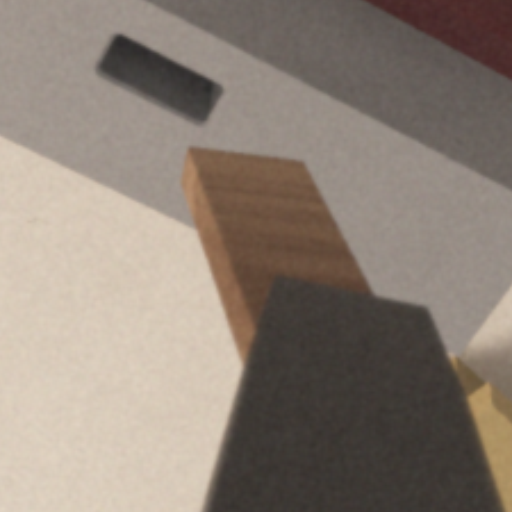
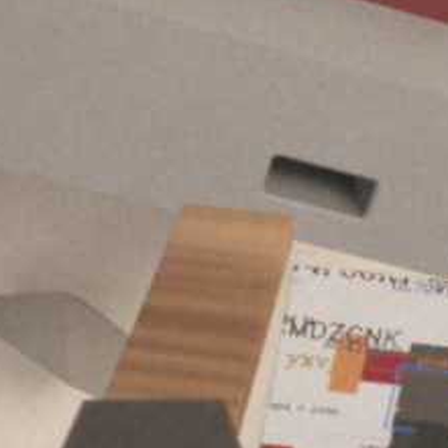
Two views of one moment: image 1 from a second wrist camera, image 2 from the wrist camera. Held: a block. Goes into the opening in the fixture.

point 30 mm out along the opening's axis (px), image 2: x=341, y=288
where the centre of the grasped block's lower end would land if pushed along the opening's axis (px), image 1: x=250, y=114

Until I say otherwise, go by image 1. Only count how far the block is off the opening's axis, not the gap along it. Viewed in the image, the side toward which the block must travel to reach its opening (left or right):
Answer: Left

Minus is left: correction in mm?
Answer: -12.1 mm
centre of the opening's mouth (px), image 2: x=319, y=188
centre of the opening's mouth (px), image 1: x=161, y=80
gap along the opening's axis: 15.5 mm
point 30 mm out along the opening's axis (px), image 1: x=129, y=194
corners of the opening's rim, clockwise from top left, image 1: x=116, y=33, x=225, y=89, x=204, y=125, x=96, y=71
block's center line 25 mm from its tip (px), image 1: x=283, y=265

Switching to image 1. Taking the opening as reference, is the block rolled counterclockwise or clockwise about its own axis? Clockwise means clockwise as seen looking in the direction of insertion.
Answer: counterclockwise

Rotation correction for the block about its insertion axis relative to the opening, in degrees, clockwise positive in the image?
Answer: +16

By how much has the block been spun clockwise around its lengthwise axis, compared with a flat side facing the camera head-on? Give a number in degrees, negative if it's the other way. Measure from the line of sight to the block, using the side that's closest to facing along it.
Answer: 33
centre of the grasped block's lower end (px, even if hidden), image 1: x=242, y=171
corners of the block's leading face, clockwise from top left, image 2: x=187, y=204, x=290, y=215, x=289, y=242, x=187, y=231
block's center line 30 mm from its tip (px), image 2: x=190, y=363
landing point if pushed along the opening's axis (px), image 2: x=234, y=175

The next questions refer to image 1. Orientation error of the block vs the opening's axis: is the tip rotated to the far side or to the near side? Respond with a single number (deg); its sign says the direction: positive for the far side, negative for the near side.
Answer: 7
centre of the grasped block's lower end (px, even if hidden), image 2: x=238, y=223

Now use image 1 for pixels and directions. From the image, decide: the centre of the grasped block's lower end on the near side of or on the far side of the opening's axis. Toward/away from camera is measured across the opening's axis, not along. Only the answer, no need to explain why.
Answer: far side

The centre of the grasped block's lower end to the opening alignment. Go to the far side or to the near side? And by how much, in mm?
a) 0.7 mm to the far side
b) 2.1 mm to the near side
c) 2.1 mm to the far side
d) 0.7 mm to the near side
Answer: b
